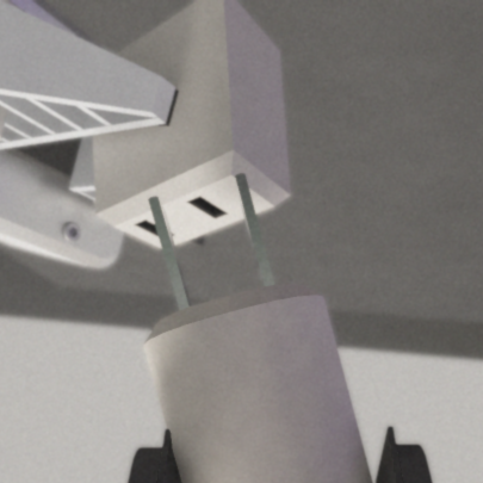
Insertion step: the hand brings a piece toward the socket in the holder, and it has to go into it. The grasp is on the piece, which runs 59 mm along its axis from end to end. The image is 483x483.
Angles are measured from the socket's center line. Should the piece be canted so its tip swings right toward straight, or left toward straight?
Right

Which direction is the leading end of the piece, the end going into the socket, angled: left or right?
left
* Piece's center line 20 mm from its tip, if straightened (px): (205, 324)
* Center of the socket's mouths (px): (180, 219)

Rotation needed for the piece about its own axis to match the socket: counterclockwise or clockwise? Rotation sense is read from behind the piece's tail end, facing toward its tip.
Counterclockwise

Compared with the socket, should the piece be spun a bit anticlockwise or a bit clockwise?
anticlockwise

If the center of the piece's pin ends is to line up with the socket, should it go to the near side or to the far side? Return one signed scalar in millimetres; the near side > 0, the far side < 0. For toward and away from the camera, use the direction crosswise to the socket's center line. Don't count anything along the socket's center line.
-19.8

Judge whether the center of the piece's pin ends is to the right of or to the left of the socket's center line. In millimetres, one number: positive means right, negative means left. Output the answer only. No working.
3.1
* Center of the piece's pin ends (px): (198, 191)
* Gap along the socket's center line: 6.0 mm

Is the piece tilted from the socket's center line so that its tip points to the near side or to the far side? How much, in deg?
8° to the near side

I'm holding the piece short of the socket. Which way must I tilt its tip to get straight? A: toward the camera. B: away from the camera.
B
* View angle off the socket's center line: 63°
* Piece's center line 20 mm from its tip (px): (235, 324)
